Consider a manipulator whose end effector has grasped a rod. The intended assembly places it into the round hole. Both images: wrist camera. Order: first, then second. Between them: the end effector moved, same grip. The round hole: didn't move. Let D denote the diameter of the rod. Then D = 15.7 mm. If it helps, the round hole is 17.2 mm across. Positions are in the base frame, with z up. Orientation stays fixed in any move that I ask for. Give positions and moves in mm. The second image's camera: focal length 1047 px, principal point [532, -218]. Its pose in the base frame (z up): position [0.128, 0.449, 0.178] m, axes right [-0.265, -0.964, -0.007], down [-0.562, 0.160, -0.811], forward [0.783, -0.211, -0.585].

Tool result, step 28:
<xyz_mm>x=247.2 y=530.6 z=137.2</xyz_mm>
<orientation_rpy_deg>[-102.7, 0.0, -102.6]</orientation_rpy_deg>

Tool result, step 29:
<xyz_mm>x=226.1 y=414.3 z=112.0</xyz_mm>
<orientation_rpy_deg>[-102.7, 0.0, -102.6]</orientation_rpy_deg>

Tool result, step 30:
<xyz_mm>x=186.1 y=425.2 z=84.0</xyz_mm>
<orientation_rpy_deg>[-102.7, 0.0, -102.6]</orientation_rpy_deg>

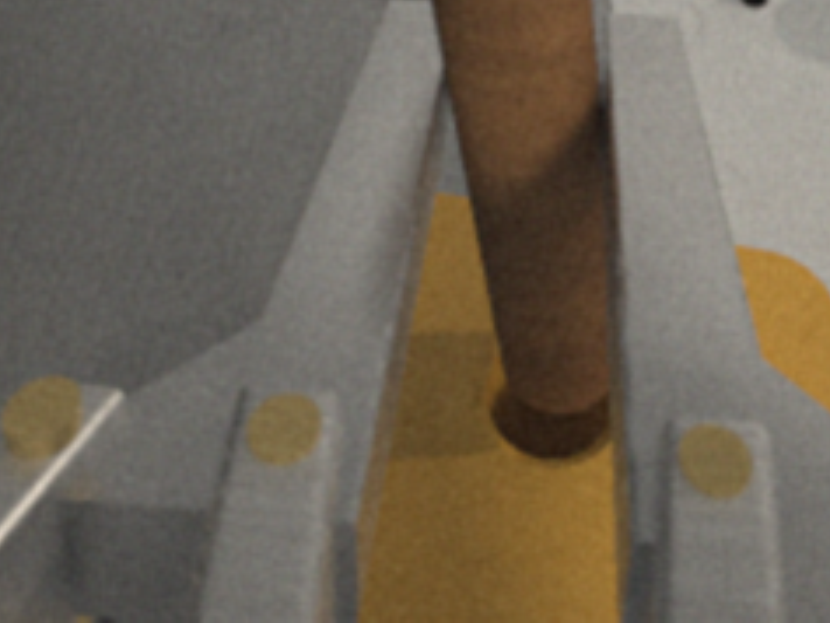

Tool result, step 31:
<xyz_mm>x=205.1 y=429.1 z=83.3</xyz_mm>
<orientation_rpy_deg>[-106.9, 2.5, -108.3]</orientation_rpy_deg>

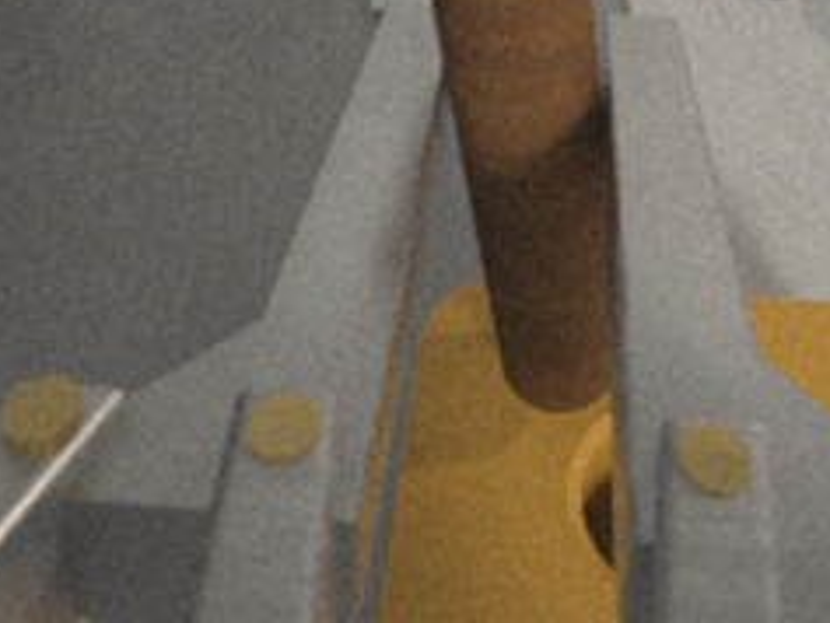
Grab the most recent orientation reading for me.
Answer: [-106.9, 2.5, -108.3]
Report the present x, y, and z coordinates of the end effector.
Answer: x=205.1 y=429.1 z=83.3
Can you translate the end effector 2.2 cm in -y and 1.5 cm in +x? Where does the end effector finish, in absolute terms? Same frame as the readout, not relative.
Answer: x=220.1 y=407.1 z=83.3
